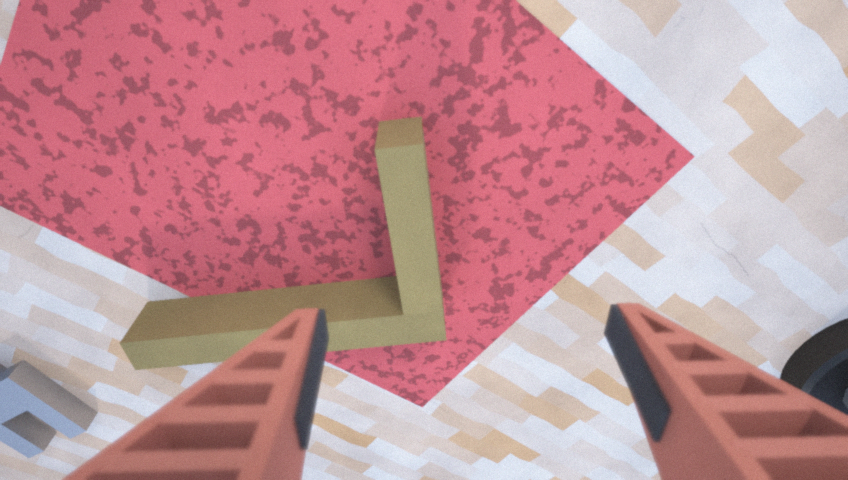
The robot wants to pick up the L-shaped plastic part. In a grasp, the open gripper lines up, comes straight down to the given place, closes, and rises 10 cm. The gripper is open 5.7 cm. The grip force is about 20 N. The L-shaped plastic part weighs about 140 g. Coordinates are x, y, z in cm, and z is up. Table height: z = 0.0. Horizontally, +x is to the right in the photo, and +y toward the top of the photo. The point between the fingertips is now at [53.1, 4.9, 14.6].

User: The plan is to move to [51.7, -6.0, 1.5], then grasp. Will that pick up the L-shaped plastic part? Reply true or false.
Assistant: false

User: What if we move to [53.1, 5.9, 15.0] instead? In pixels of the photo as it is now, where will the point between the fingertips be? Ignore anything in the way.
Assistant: [470, 297]

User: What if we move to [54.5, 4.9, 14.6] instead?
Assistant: [538, 319]

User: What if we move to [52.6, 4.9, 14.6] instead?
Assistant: [444, 321]

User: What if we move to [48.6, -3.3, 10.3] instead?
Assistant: [322, 417]
